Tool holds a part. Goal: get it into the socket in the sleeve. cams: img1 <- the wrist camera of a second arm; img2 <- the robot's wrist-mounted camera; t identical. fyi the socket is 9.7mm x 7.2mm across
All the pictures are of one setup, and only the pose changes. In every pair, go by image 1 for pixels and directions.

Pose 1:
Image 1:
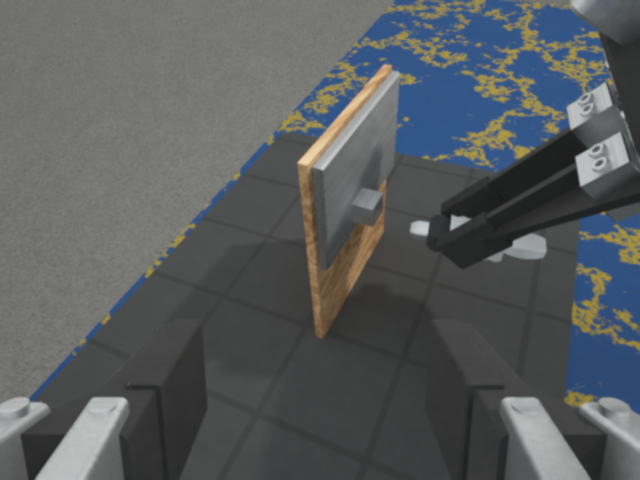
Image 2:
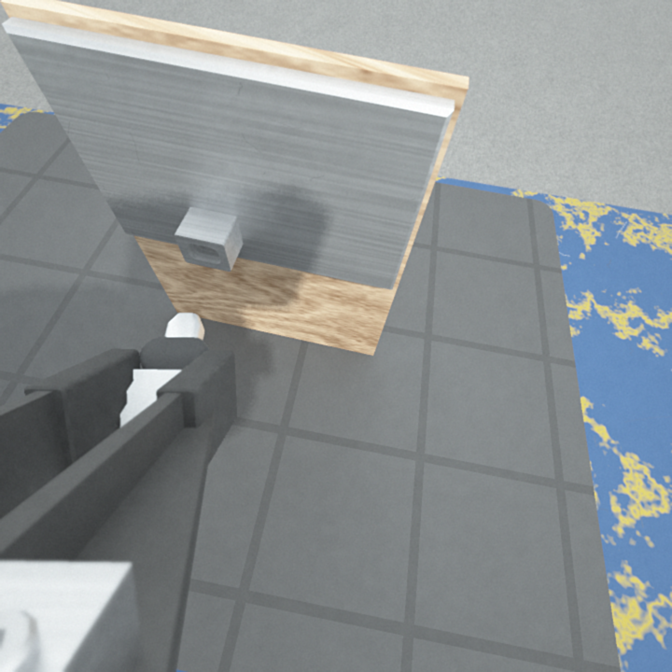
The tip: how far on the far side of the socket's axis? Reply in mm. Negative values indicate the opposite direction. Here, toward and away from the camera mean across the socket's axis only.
+5.4
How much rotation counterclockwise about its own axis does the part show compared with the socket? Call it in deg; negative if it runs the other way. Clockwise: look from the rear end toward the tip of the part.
+3
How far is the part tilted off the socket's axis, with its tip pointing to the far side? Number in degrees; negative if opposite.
-9
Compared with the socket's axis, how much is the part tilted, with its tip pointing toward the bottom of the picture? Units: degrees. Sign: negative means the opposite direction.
+7

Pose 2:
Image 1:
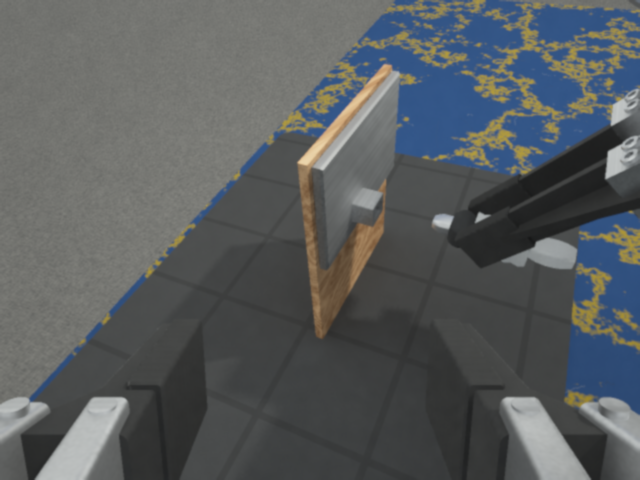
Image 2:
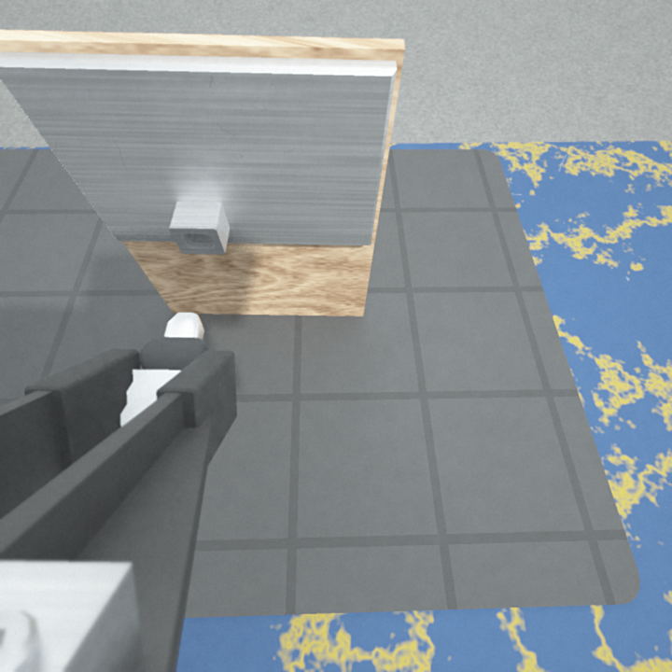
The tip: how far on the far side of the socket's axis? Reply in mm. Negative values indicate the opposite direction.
+1.5
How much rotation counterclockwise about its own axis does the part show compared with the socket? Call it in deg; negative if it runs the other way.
0
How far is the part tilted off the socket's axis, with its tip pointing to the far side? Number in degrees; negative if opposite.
0
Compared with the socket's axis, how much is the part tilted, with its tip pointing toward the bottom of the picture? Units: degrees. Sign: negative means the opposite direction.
0

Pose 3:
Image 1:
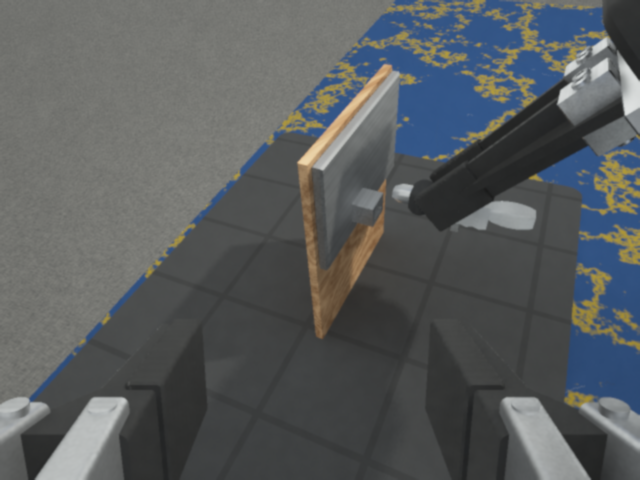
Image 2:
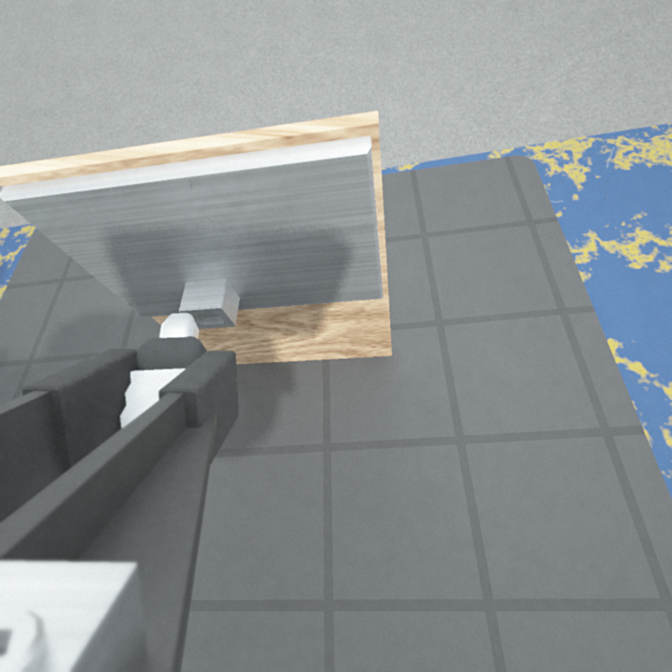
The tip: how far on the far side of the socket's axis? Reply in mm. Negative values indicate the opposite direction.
-9.0
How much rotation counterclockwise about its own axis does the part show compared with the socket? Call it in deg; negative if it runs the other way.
-10
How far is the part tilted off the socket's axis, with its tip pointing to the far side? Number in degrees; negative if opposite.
-3
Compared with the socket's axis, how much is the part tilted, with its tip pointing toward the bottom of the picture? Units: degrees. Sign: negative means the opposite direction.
+3
